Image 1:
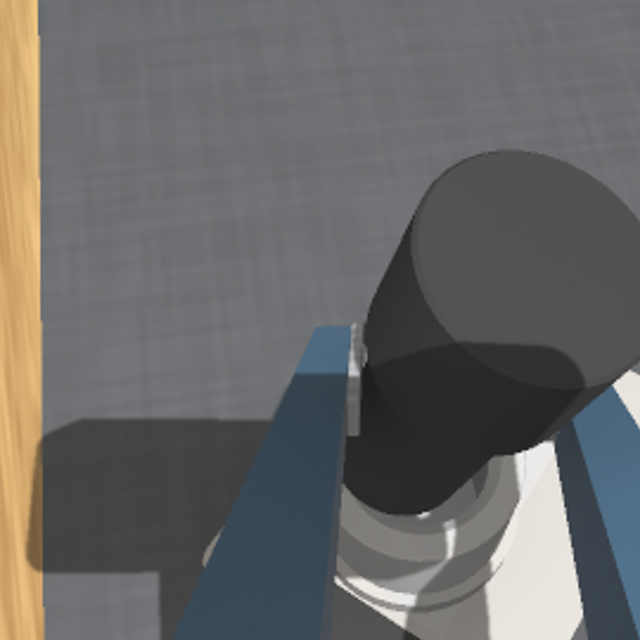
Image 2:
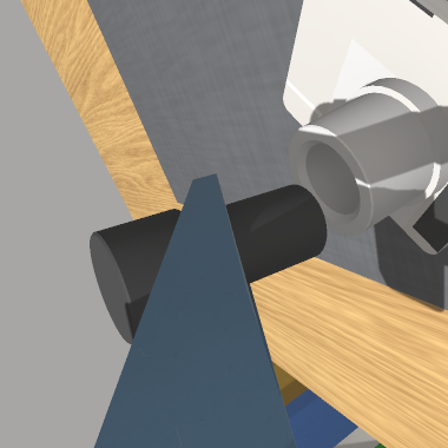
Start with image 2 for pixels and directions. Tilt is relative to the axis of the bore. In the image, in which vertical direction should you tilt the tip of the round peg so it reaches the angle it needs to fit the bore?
Up
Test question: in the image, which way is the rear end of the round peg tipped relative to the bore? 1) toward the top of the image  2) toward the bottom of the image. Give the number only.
1
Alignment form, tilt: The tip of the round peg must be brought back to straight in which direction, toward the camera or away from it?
The tip must be brought back 9° toward the camera.
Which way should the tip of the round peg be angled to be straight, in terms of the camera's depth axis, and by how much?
Toward the camera, 9°
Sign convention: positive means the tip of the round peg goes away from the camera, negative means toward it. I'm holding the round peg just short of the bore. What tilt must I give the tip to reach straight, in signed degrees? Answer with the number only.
-9
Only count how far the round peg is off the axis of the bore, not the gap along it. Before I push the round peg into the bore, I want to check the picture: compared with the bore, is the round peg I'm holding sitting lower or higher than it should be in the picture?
lower
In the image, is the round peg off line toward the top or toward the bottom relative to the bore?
Toward the bottom
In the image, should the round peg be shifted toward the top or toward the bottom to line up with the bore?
Toward the top
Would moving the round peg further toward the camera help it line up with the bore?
No
